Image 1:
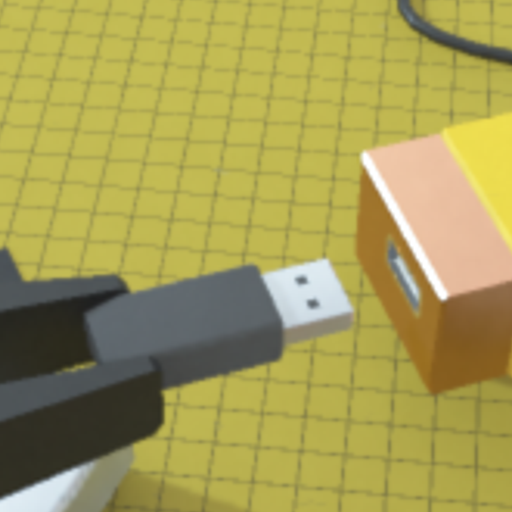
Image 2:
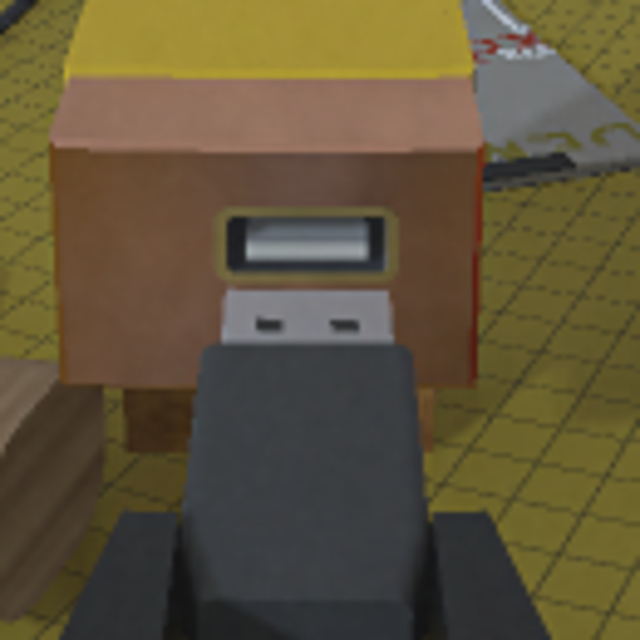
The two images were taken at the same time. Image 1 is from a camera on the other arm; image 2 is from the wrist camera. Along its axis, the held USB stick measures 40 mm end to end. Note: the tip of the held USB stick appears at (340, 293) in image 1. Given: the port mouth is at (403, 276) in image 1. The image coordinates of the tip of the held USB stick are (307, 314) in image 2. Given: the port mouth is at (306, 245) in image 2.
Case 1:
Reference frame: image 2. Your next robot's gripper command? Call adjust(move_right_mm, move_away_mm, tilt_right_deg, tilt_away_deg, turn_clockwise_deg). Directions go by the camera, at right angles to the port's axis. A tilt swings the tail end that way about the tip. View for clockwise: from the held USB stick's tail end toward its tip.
adjust(-0.1, -0.3, 0, 0, 0)
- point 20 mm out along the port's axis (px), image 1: (287, 305)
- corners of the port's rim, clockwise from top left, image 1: (389, 237), (420, 292), (417, 314), (387, 260)
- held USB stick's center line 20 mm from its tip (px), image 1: (221, 323)
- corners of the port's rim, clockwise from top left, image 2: (225, 216), (387, 216), (386, 273), (226, 273)
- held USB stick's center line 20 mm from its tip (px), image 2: (306, 458)
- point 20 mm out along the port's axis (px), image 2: (306, 371)
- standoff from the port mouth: 11 mm
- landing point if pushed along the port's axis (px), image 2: (307, 248)
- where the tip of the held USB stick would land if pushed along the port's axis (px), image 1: (403, 277)
